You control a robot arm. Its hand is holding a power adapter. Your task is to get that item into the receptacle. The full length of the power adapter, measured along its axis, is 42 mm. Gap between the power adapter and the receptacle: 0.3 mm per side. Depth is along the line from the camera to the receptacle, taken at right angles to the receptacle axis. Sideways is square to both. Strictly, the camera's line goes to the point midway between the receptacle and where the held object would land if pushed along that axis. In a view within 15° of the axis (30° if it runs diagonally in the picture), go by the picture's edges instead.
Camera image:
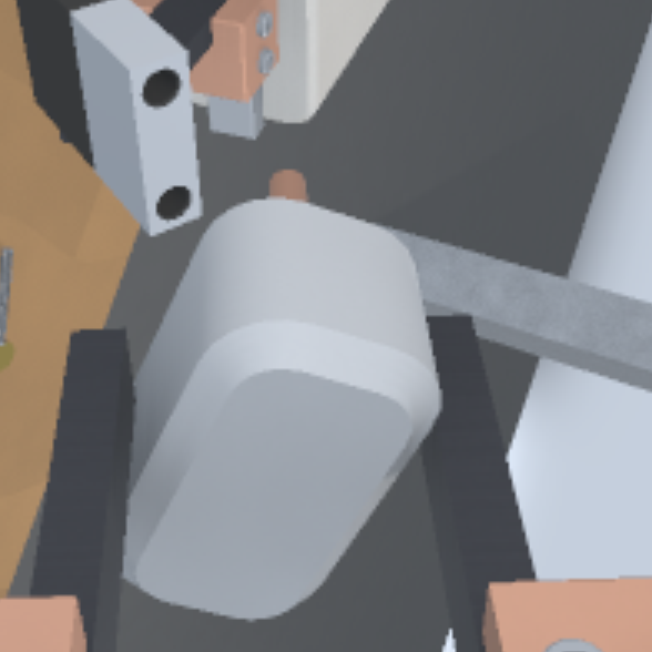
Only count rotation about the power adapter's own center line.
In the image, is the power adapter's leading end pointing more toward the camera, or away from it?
Away

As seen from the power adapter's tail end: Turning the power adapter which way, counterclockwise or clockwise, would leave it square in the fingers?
Counterclockwise
